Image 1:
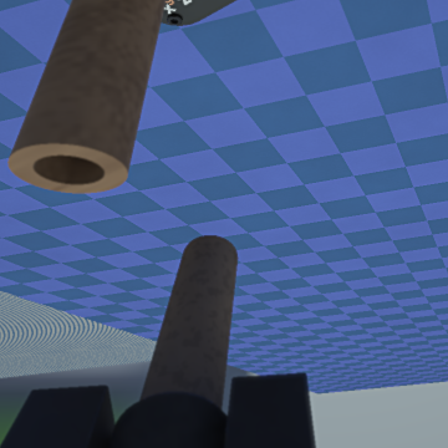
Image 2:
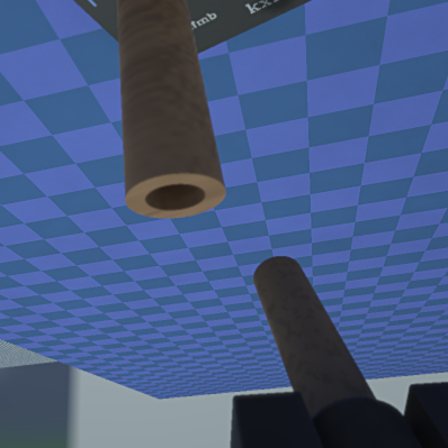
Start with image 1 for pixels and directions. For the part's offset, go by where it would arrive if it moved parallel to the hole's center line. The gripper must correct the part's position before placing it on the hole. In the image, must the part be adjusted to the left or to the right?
To the left
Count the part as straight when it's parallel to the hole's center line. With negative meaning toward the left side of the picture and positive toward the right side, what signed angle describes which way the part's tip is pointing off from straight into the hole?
+8°
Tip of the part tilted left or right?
Right
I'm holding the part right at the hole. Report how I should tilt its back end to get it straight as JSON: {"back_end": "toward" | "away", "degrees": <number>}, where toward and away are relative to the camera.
{"back_end": "away", "degrees": 29}
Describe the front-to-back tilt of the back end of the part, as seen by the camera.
Leaning toward the camera
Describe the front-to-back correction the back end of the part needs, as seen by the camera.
Leaning away from the camera
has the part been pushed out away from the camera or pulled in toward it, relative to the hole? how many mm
pushed out away from the camera, 13 mm
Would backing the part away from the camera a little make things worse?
Yes
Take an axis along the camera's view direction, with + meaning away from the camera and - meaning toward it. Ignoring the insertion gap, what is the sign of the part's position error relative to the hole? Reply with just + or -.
+
